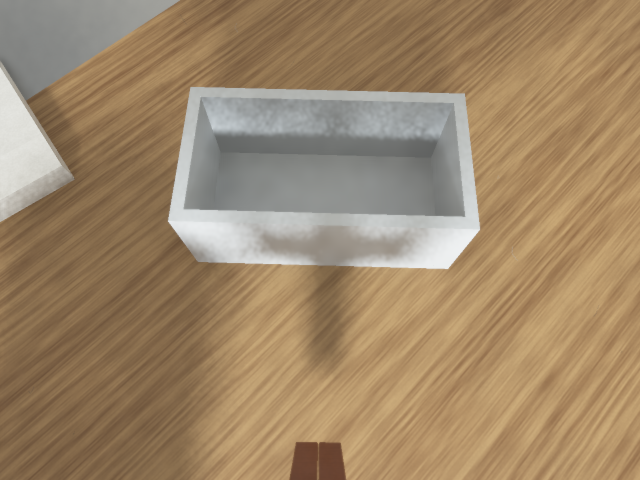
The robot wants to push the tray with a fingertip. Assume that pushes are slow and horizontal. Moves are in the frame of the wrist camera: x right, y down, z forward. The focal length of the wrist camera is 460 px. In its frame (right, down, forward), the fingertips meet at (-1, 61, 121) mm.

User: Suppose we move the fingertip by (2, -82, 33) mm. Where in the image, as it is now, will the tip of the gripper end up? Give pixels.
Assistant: (324, 179)

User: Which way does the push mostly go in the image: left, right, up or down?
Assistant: up

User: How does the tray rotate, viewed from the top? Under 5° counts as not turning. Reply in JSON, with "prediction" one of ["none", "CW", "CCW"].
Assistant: {"prediction": "none"}

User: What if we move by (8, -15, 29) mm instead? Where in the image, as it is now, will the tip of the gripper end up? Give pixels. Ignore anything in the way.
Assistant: (344, 381)

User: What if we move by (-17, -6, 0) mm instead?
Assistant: (254, 450)
